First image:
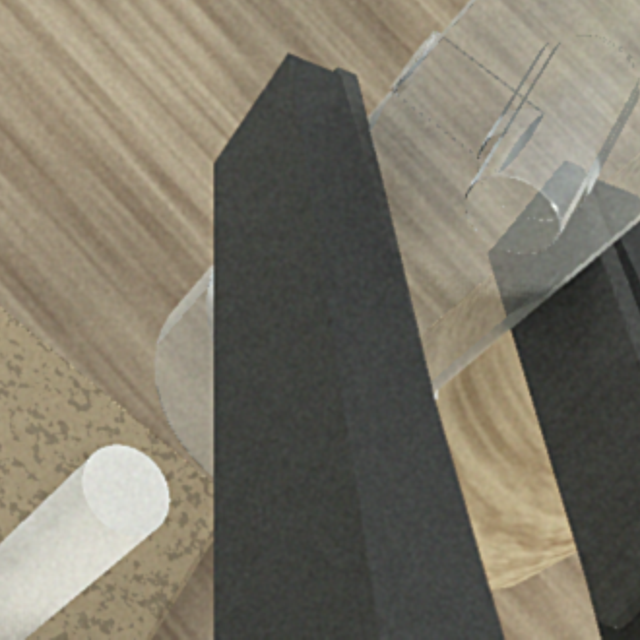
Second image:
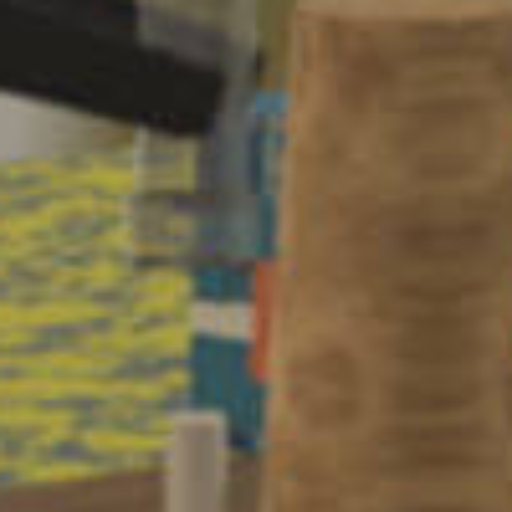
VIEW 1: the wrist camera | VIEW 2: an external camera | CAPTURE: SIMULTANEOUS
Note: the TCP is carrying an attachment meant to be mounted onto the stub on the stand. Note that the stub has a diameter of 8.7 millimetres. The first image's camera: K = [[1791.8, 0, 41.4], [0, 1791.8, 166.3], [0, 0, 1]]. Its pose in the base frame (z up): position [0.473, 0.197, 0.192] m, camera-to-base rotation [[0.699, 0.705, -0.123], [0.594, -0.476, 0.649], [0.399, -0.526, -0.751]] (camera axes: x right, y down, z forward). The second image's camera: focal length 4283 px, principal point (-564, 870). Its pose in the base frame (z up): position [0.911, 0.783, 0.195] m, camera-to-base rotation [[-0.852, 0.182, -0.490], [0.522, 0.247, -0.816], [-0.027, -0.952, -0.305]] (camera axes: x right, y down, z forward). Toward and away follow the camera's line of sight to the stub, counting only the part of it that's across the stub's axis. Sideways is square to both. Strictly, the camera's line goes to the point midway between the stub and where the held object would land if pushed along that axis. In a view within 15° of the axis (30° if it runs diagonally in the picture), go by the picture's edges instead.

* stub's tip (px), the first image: (126, 489)
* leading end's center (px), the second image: (190, 262)
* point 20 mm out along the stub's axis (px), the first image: (232, 394)
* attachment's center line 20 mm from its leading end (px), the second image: (194, 128)
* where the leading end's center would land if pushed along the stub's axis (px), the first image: (135, 506)
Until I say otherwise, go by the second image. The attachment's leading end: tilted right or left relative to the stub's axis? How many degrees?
0°
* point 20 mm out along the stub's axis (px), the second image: (200, 286)
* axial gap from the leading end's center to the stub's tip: 23.8 mm
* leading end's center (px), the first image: (266, 392)
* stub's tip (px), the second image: (197, 416)
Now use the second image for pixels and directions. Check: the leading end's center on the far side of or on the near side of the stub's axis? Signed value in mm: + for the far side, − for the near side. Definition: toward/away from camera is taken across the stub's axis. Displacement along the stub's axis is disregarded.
-0.7
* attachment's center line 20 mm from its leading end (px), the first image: (391, 269)
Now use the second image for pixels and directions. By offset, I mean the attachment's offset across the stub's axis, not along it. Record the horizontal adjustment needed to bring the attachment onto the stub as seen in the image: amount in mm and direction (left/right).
1.6 mm right
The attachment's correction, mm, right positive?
1.6 mm
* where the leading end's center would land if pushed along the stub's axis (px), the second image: (186, 417)
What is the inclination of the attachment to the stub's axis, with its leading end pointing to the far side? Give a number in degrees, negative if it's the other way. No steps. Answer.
-3
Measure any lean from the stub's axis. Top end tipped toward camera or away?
away
